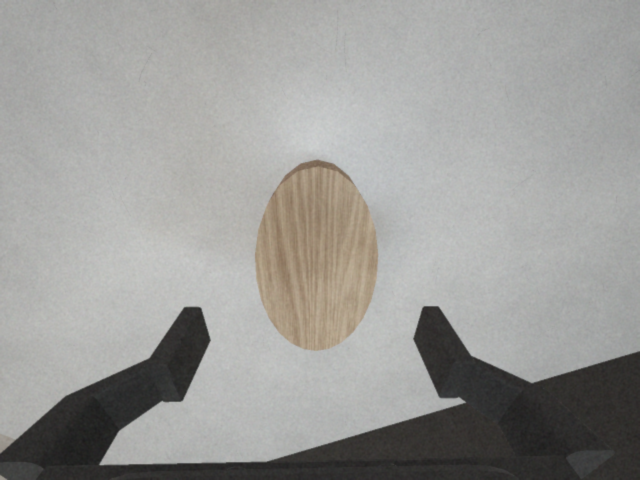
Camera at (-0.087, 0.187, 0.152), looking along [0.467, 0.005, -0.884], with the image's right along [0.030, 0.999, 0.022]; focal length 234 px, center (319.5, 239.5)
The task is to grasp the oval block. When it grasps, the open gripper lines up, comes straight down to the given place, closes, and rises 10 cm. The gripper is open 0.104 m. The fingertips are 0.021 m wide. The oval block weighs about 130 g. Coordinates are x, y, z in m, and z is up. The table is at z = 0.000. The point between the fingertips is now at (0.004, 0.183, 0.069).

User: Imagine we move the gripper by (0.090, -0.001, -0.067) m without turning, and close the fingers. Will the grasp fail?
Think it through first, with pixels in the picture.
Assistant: Open fingertips: (259, 337) and (372, 336)
Their height above the table: 0.003 m
Way in: clear.
The fingers overlap it by 0.021 m from their tips.
They meet a corner or a slope.
That's too steep for friction to hold.
Answer: Yes
